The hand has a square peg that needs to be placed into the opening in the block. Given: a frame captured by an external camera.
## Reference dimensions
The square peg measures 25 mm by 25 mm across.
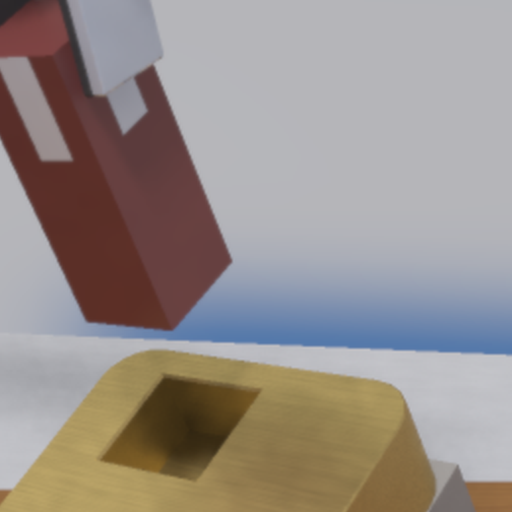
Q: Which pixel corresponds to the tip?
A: [159, 292]

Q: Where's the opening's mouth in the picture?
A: [178, 424]

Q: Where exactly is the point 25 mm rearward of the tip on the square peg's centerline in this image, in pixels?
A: [119, 200]

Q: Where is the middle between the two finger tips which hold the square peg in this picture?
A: [68, 78]

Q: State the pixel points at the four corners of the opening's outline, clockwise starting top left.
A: [162, 375], [259, 390], [195, 479], [98, 458]

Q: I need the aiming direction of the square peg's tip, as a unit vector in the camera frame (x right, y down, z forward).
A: [0.39, 0.77, 0.51]

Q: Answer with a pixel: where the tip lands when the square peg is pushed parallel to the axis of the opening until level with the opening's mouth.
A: [205, 389]

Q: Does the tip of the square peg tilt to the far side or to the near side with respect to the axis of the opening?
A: Near side

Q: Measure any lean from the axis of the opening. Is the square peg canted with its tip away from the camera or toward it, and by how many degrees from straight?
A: Tip toward the camera, 3°

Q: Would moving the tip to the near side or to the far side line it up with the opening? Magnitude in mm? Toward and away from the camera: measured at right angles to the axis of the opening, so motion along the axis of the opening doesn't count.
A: 7.3 mm to the near side

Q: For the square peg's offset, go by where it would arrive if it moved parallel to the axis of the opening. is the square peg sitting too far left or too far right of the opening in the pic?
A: too far right

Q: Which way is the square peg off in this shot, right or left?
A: It's off to the right.

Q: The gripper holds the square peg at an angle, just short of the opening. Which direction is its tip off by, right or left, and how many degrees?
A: Left, 2 degrees
